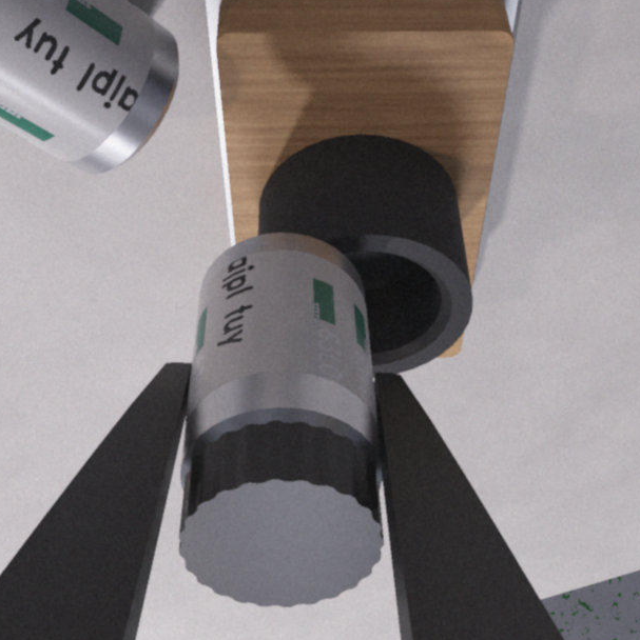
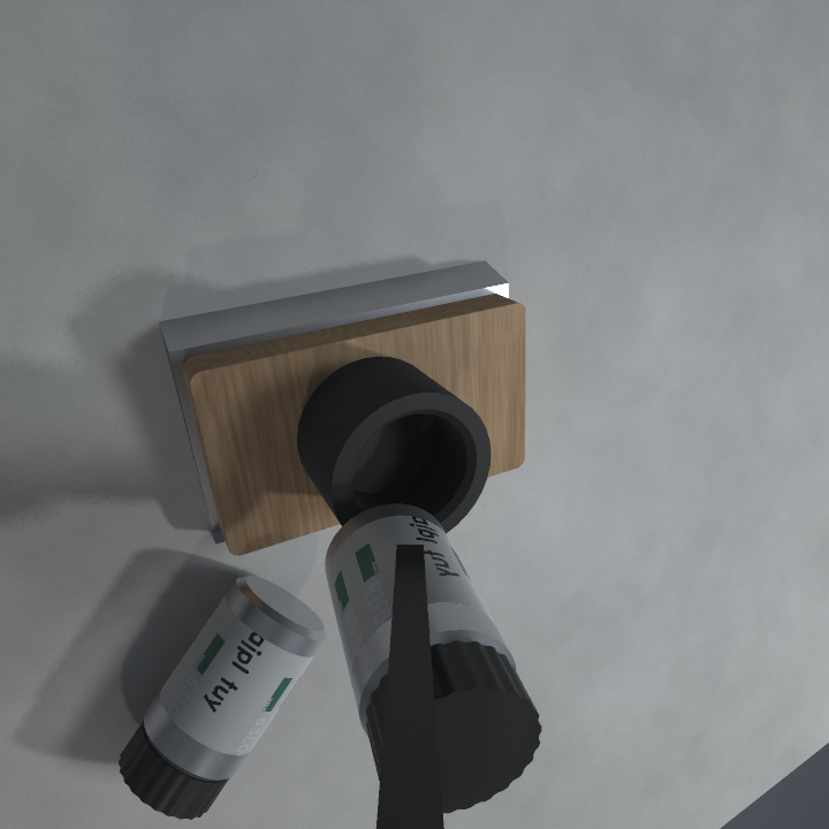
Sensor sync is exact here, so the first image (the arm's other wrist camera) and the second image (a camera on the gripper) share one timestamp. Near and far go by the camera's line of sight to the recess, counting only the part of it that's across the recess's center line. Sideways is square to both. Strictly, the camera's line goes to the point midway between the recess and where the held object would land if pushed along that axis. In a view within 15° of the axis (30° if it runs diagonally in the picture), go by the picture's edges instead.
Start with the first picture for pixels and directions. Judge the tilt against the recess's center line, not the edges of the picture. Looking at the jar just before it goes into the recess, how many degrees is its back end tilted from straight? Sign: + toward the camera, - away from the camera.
+10.2°
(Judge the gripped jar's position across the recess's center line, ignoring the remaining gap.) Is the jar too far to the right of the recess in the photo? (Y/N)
N
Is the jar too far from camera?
No
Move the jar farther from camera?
Yes
